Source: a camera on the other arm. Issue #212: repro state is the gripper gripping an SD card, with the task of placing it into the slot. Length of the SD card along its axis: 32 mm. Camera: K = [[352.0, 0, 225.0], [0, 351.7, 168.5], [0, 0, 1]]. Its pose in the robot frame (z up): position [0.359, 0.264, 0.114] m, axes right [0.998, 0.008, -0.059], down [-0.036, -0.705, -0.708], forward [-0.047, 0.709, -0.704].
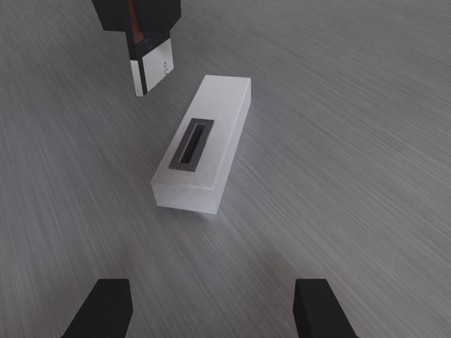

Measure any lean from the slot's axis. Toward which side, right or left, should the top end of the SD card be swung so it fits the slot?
left
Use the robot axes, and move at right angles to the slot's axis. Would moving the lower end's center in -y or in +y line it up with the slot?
+y
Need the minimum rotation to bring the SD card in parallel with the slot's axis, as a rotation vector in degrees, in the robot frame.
[11, -2, 0]
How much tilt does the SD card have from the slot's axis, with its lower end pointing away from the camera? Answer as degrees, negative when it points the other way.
-10
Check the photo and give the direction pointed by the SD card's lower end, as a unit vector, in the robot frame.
[-0.03, -0.19, -0.98]
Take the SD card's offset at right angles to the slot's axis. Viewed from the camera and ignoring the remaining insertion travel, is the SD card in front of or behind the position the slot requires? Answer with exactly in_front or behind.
in_front
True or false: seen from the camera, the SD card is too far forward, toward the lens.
True
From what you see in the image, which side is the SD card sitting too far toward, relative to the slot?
The left
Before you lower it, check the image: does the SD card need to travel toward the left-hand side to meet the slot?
No
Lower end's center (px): (156, 81)
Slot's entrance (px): (192, 141)
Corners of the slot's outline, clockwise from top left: (197, 123), (204, 124), (188, 162), (179, 161)
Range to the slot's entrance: 15.2 cm
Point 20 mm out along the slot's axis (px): (186, 102)
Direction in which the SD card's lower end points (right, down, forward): [0.02, 0.83, 0.56]
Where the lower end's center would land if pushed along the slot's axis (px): (178, 177)
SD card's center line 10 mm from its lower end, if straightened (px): (149, 50)
